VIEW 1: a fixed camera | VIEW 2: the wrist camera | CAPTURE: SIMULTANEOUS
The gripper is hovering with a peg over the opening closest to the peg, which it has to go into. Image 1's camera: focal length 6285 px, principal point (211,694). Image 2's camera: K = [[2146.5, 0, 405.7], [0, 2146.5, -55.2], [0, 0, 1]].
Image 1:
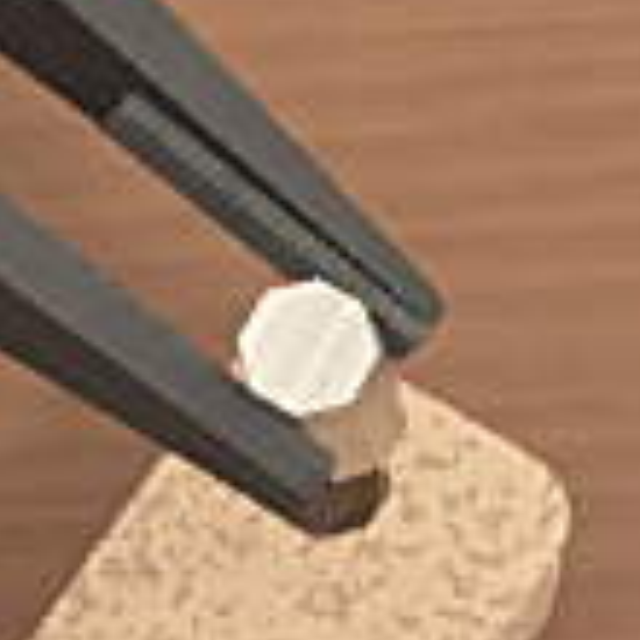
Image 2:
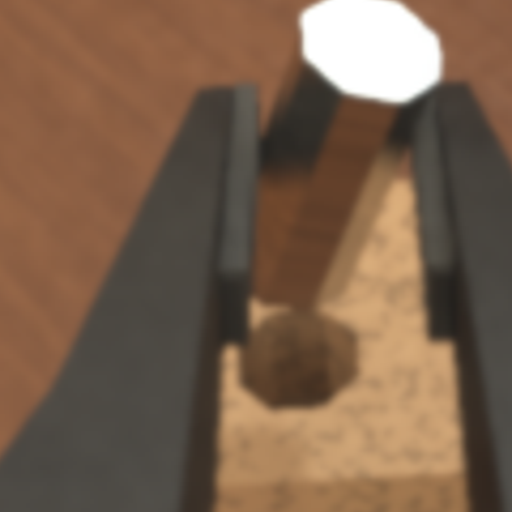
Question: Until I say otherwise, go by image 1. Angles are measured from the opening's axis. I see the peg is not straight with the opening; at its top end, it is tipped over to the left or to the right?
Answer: It is tipped to the left.
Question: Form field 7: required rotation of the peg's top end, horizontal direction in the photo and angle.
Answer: Right, 8°
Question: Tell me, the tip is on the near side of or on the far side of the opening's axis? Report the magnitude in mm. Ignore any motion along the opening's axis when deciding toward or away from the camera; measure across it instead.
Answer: 0.3 mm to the near side
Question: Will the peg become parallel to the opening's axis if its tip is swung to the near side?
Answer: Yes
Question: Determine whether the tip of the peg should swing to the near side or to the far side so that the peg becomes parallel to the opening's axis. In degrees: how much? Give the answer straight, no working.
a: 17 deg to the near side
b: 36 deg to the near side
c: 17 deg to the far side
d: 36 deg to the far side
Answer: a
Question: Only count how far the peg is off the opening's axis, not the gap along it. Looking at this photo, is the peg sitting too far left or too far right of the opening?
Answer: It's sitting too far right.
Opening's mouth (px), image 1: (325,479)
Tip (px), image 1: (342,416)
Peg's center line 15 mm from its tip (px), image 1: (323,377)
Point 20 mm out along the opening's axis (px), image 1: (341,367)
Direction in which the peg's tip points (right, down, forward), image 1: [0.13, 0.17, 0.98]
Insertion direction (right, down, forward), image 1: [-0.05, 0.44, 0.90]
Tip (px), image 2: (286,261)
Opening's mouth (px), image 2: (297,358)
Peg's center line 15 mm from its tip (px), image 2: (333,143)
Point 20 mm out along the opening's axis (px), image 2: (279,206)
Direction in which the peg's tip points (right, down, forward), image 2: [-0.29, 0.73, 0.62]
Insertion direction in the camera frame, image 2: [0.04, 0.76, 0.65]
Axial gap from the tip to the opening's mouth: 12.2 mm
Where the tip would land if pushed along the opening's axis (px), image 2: (297,351)
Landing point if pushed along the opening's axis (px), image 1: (333,483)
